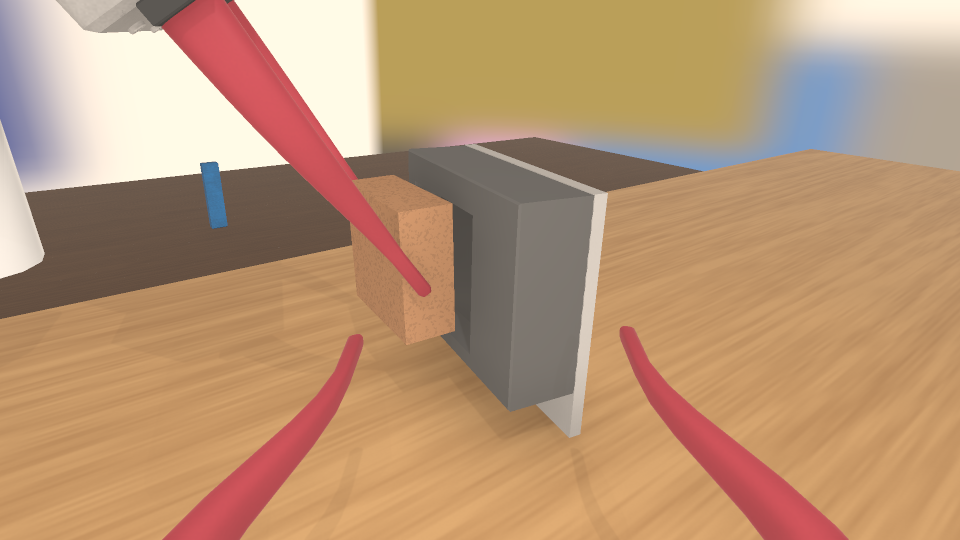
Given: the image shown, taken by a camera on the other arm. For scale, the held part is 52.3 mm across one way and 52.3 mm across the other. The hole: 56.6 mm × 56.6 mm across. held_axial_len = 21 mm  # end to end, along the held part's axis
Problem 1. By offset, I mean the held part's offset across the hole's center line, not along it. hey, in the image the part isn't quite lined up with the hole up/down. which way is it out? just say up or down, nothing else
up
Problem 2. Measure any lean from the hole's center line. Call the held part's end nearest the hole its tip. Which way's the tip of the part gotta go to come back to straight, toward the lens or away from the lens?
Toward
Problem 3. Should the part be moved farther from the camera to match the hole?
No
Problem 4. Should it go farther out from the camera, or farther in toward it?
Farther in toward the camera, 3.7 mm.
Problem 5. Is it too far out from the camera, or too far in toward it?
Too far out from the camera, 3.7 mm.
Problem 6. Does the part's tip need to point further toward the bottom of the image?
Yes
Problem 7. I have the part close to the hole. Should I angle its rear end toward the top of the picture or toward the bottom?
Top
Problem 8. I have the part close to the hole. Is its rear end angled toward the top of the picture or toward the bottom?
Bottom
